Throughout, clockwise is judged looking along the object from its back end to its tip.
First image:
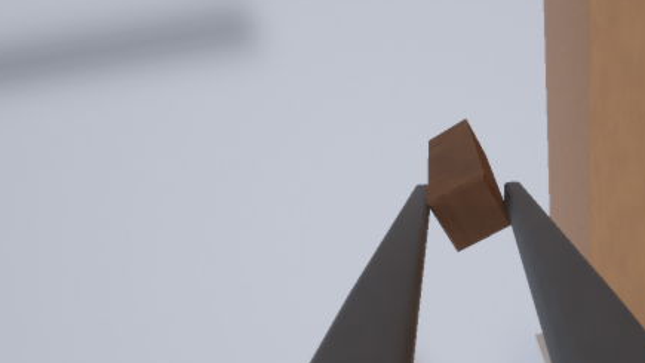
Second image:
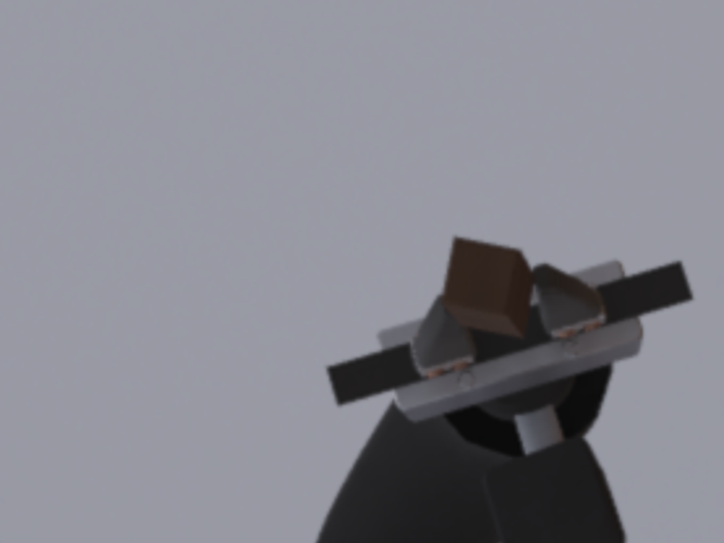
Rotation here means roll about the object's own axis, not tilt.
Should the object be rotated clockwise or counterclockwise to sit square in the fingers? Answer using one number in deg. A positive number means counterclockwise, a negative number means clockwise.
-28
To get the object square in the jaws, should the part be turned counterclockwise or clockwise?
Clockwise
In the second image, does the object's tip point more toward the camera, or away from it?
Toward
